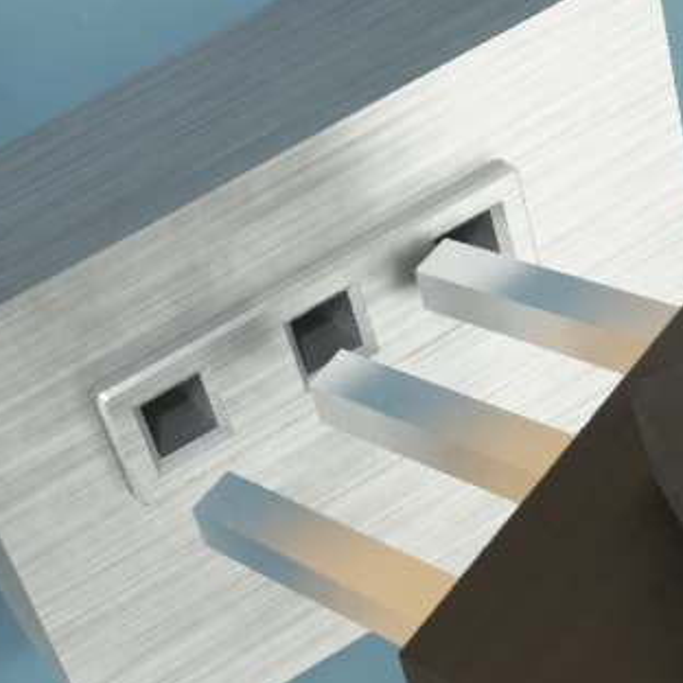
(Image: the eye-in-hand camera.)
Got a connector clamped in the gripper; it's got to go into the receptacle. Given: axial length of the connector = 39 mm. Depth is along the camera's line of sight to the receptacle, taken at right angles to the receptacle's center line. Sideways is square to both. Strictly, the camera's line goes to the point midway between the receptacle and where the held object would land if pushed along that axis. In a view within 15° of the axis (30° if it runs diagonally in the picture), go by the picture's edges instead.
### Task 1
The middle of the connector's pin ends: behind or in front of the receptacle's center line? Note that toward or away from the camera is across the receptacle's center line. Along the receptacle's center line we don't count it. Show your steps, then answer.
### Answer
Leading end at [330, 385], receptacle at [332, 337]
Gap along the axis ≈ 4.9 mm
Pushed straight in, it lands at [293, 356]
Its miss has a component of 18.9 px toward the viewer
Scale that way ≈ 11.32 px/mm
Offset = 18.9 / 11.32 = 1.7 mm
Final answer: in front
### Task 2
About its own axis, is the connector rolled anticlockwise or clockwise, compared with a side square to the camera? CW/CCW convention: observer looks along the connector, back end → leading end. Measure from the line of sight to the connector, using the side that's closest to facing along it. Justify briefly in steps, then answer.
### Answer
Across its leading end, its midline runs from [198, 527] to [449, 257]
Square to the camera, that would run from [253, 579] to [407, 190]
So it's rolled about 35° clockwise
Final answer: clockwise
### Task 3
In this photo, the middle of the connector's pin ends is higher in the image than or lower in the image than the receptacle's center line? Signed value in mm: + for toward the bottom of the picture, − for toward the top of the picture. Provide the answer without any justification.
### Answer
2.6
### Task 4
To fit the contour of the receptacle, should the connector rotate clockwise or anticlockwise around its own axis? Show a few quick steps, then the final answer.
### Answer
Across its leading end, its midline runs from [198, 527] to [449, 257]
Matched to the receptacle, that would run from [195, 519] to [451, 265]
So it's rolled about 3° anticlockwise
Final answer: clockwise
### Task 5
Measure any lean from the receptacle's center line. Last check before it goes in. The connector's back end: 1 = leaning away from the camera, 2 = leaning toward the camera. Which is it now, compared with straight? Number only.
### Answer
1
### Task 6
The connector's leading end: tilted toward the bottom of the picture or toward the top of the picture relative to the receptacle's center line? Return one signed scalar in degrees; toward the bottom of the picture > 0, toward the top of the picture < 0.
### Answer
14
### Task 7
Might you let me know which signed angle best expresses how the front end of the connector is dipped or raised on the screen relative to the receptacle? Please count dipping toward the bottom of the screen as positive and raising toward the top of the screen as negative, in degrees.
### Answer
+14°
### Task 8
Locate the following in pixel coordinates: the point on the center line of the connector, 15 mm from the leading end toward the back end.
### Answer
[531, 464]
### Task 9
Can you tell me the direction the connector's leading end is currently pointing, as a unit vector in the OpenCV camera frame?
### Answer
[-0.66, -0.28, 0.69]
